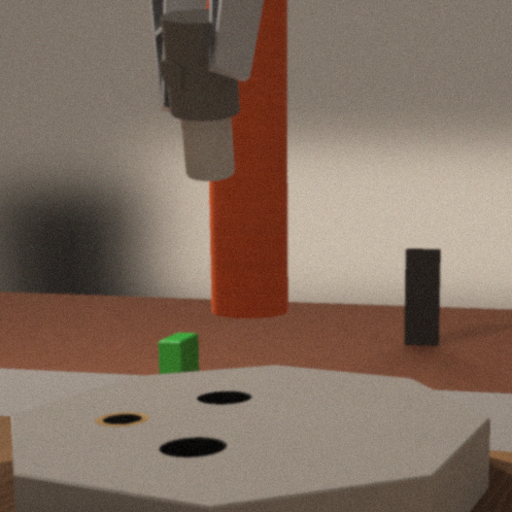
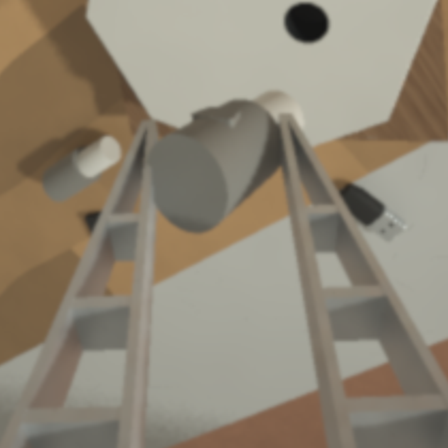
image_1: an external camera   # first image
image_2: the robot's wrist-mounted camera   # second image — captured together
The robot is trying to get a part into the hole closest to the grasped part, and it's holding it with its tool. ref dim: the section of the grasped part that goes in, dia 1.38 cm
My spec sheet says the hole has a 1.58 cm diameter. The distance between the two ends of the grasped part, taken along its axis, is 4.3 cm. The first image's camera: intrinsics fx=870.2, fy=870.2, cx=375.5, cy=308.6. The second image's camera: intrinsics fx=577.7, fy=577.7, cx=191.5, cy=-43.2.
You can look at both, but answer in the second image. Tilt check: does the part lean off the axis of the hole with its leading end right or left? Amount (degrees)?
18° right
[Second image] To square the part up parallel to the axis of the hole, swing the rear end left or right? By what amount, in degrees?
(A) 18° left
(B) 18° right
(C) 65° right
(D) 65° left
B
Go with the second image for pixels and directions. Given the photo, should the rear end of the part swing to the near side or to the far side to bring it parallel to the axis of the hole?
far side
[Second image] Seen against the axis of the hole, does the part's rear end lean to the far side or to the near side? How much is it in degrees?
9° to the near side
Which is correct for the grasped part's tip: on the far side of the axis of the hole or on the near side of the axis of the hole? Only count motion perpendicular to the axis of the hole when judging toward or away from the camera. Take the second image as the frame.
near side
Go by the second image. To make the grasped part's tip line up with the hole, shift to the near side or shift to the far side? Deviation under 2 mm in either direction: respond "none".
far side
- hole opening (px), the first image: [224, 397]
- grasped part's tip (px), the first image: [210, 173]
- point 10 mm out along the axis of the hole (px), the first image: [223, 364]
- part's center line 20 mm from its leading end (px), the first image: [204, 104]
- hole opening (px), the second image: [306, 22]
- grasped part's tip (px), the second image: [279, 116]
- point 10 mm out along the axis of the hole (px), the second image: [303, 34]
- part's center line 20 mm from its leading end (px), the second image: [242, 142]
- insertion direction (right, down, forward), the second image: [0.29, -0.30, 0.91]
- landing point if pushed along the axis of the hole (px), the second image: [306, 14]
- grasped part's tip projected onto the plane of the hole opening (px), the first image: [215, 399]
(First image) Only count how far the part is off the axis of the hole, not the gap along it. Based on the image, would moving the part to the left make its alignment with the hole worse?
Yes
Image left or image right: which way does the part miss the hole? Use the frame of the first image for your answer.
Image left
